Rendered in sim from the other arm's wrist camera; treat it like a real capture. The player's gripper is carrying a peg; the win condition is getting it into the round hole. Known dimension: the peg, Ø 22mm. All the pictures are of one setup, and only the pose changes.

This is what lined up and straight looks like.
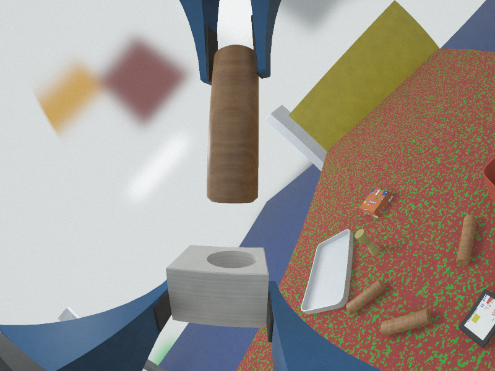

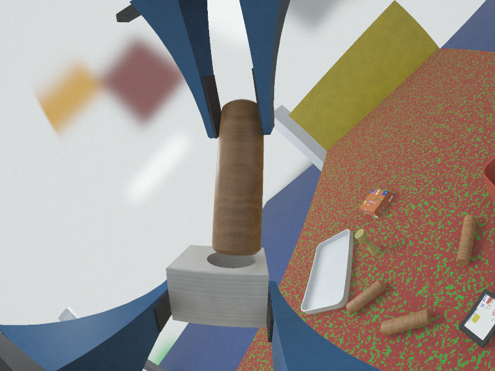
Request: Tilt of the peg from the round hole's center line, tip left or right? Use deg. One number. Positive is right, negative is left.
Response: -2
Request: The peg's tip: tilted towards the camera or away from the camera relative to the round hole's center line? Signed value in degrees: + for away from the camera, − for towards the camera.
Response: -11
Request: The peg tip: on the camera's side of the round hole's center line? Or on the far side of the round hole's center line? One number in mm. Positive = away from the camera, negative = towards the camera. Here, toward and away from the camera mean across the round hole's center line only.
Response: 0.8
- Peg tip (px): (236, 252)
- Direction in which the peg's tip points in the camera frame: [-0.04, 0.98, -0.20]

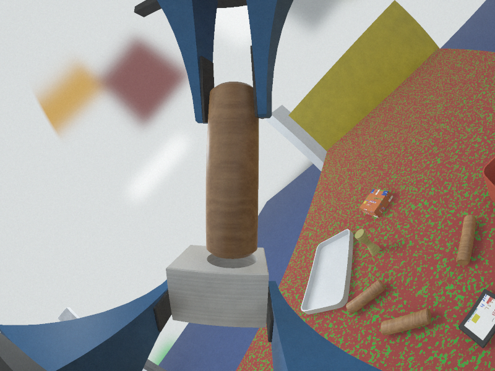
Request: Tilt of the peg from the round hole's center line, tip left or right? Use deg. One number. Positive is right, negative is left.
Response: 0
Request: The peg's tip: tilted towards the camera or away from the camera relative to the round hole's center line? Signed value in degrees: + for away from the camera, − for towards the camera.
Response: 0
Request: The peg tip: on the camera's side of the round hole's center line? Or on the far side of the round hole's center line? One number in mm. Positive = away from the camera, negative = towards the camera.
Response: -2.1
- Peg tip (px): (231, 251)
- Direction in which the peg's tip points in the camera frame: [-0.01, 1.00, -0.01]
